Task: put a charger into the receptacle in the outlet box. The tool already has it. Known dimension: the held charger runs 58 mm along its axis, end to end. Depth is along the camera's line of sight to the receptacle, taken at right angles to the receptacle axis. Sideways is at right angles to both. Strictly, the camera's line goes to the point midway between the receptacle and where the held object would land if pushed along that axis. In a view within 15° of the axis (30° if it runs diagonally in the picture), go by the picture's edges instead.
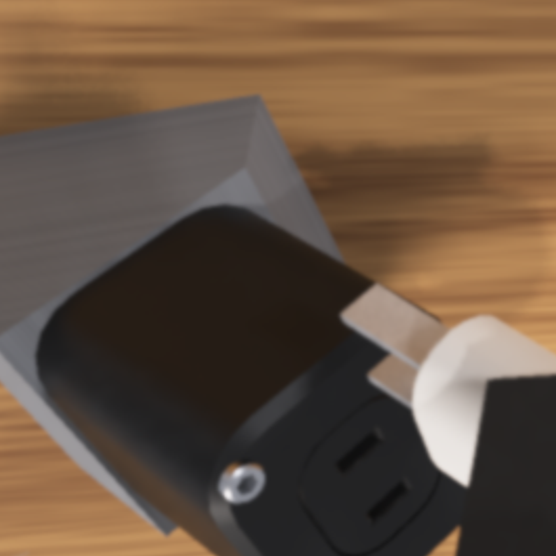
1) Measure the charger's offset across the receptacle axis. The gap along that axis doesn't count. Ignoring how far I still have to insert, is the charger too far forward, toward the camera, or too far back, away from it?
It's too far forward.
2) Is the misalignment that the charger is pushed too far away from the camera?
No
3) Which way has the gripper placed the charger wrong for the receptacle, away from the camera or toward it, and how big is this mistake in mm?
Toward the camera, 23.9 mm.
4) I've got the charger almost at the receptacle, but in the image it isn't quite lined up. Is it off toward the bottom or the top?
top
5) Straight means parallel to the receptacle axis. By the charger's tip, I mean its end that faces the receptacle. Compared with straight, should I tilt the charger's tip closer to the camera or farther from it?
Farther from the camera.
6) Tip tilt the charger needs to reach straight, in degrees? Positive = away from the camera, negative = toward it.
+7°
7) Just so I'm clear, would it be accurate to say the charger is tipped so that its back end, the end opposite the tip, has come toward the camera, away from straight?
No
